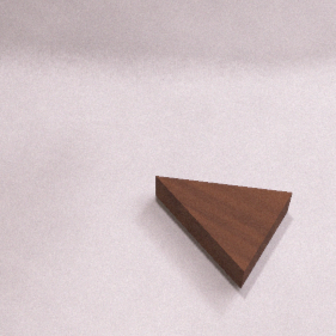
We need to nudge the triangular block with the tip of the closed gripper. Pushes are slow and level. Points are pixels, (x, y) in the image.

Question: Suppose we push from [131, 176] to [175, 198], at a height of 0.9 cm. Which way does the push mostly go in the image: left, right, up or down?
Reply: right

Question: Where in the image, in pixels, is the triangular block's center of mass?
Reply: [228, 221]

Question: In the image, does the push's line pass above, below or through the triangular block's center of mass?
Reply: Through it

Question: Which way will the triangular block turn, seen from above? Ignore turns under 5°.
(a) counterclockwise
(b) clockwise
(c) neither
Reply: c
